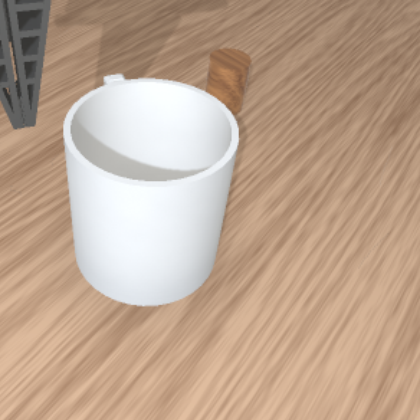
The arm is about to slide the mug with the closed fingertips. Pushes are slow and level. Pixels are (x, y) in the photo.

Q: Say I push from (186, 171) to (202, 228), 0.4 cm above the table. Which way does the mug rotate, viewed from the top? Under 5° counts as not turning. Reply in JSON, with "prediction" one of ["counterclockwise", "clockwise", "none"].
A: {"prediction": "clockwise"}
